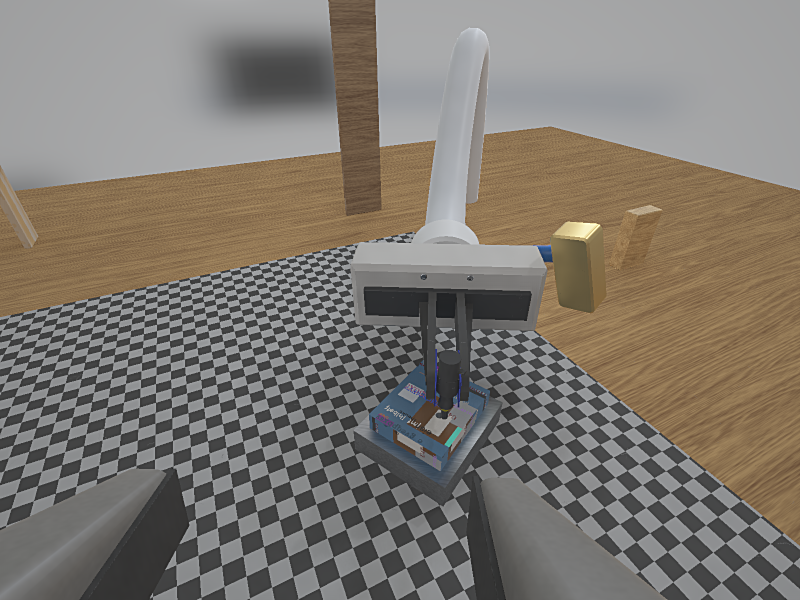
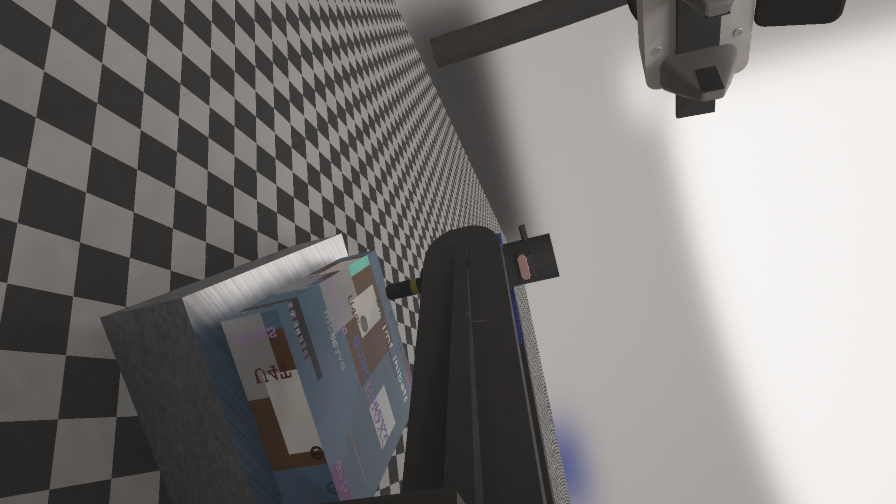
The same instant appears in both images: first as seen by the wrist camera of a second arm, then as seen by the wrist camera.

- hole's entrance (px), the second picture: x=364, y=323
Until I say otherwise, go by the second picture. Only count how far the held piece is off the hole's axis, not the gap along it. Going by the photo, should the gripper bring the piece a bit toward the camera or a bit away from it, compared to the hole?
A bit toward the camera, 3.8 mm.
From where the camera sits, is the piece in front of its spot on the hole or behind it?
behind
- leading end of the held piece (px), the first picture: x=444, y=417
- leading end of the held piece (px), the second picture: x=388, y=292
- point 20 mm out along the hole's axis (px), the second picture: x=429, y=310
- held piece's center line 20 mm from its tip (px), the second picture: x=452, y=278
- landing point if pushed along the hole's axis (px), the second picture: x=364, y=298
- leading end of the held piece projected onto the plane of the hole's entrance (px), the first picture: x=443, y=425
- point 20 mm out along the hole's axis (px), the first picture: x=440, y=393
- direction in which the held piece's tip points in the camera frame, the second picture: [-0.95, 0.23, 0.21]
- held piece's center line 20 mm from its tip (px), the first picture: x=446, y=394
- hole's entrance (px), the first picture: x=439, y=415
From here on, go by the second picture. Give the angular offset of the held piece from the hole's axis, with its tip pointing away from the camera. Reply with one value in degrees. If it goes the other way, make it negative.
1
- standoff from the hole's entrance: 7.7 mm
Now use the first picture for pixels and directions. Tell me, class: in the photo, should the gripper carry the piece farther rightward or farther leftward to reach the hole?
It should carry it farther leftward.
